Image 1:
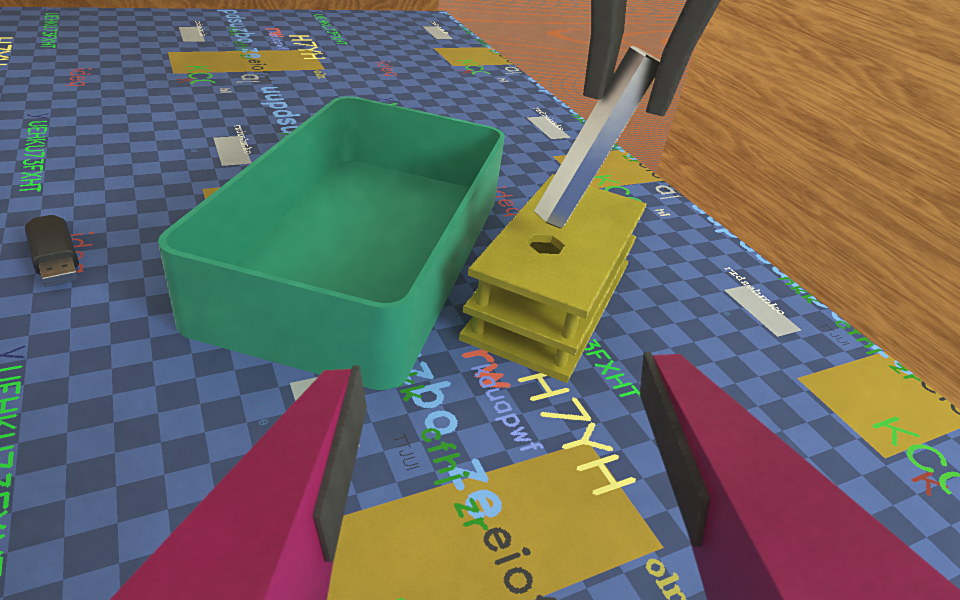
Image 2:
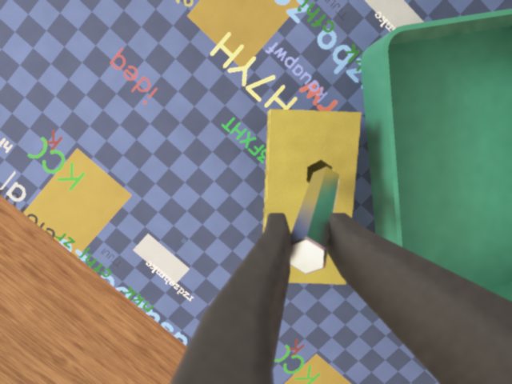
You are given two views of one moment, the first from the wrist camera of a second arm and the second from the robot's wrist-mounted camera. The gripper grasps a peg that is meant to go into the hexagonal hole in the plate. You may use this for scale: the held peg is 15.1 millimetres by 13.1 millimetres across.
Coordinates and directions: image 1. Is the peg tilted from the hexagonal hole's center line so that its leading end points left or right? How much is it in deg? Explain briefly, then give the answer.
Leading end at x=549, y=218
50 mm back along its center line: x=616, y=106
If it were straight, that would be at x=575, y=97
The difference has a component of 42.9 px right
At about 2.79 px/mm, that's 42.9 / 2.79 = 15.4 mm
Its tail end leans asin(15.4 / 50) = 18° that way, so its leading end points left
So: 18° left

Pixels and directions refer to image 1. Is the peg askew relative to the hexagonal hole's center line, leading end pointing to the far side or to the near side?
Near side

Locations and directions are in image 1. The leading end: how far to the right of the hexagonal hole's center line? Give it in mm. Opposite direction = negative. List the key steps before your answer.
Leading end at x=549, y=218, hexagonal hole at x=546, y=243
Gap along the axis ≈ 11.0 mm
Pushed straight in, it lands at x=544, y=241
Its miss has a component of 2.1 px left
Scale that way ≈ 2.44 px/mm
Offset = 2.1 / 2.44 = 0.9 mm
So: -0.9

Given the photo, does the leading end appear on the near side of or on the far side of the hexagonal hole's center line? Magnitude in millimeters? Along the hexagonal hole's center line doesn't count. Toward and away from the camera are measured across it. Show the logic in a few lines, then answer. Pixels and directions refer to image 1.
Image 1: leading end at x=549, y=218, hexagonal hole at x=546, y=243
Image 2: leading end at x=326, y=179, hexagonal hole at x=320, y=174
Let g be the gap along the axis, d the offset away from image 1's camera, and s the offset to the right in image 1
s ≈ -0.9 mm
In image 1 it looks 10.0 mm out along the axis: 0.85 g + 0.52 d = 10.0
In image 2 it looks 0.2 mm across the axis (down is positive): 0.65 d + 0.76 s = 0.2
Solving: g = 10.9 mm, d = 1.4 mm
So: 1.4 mm to the far side

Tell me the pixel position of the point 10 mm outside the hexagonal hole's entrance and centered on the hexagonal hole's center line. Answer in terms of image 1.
x=550, y=222

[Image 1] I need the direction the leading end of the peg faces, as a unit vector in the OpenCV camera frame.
[-0.45, 0.77, 0.46]

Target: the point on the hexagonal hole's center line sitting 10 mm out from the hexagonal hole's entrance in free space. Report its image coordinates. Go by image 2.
x=323, y=177

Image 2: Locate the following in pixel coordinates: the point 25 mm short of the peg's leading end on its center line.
x=320, y=200

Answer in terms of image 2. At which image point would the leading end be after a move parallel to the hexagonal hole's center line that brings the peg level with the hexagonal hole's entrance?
x=322, y=176

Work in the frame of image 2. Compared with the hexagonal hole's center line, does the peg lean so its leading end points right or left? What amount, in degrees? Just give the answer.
15° right
